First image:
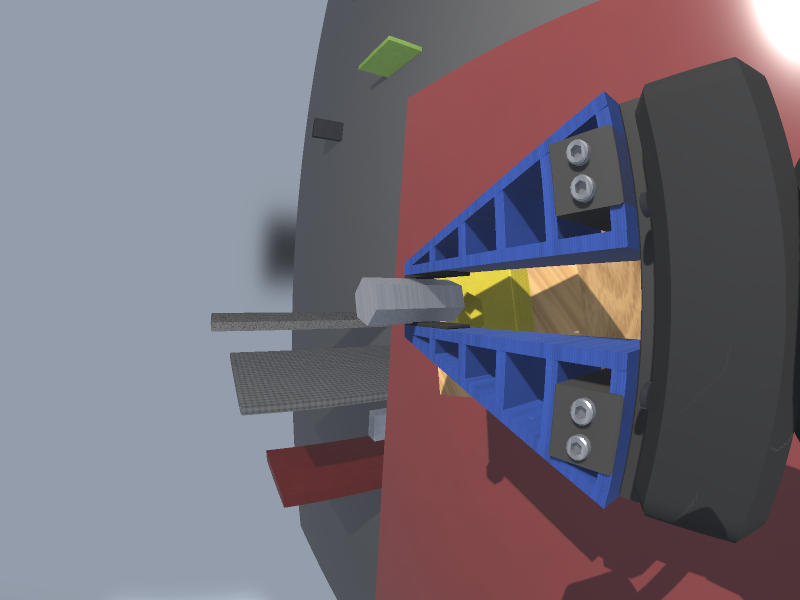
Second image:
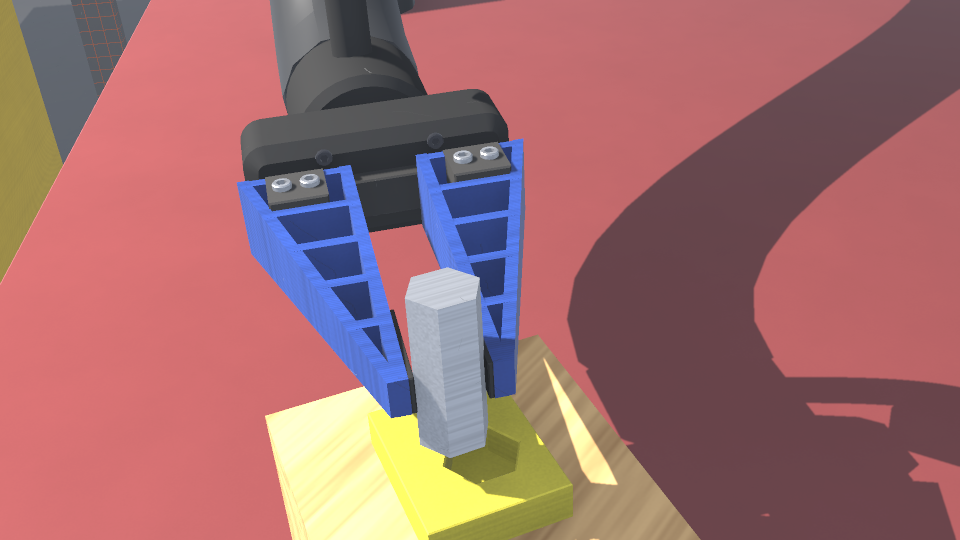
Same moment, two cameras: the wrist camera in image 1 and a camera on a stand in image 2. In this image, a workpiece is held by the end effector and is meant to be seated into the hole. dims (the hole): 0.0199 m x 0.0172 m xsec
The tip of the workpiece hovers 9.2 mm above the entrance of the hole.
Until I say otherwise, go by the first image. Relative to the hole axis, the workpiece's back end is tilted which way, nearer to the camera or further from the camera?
Nearer
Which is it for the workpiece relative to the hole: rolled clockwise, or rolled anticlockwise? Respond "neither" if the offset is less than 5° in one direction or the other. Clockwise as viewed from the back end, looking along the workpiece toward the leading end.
neither
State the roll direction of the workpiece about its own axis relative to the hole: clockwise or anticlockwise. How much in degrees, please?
2° anticlockwise
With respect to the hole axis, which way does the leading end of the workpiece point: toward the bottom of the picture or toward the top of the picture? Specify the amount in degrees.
1° up
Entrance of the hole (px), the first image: (468, 314)
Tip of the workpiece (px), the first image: (451, 300)
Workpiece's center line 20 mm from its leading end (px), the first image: (412, 300)
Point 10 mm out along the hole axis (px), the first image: (451, 315)
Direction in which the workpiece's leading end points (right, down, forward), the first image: [0.84, -0.01, 0.54]
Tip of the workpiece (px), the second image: (454, 433)
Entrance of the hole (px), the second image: (481, 453)
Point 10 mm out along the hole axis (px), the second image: (479, 423)
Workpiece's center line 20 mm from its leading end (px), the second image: (449, 365)
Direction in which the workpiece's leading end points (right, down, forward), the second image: [0.05, 0.86, 0.51]
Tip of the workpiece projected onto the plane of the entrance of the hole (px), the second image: (456, 461)
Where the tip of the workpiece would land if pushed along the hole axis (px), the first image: (467, 300)
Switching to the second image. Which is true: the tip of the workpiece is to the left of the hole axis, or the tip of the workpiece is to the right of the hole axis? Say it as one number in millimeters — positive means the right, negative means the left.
-6
